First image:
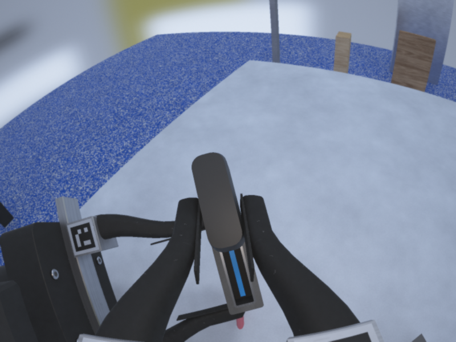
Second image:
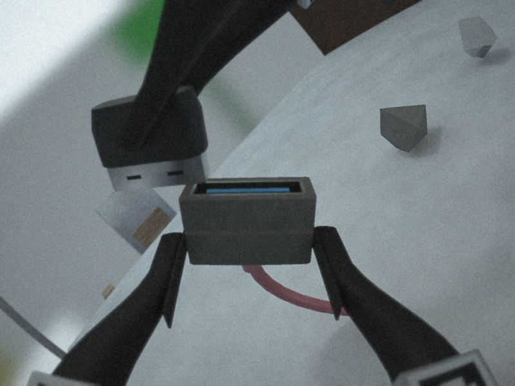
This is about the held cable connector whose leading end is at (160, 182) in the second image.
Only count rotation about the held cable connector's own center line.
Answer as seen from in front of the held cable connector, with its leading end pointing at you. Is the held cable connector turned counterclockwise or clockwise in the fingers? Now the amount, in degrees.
Clockwise, 11.2 degrees
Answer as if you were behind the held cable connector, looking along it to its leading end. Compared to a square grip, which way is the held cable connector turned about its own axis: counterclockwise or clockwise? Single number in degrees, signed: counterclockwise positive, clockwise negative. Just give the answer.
11.2
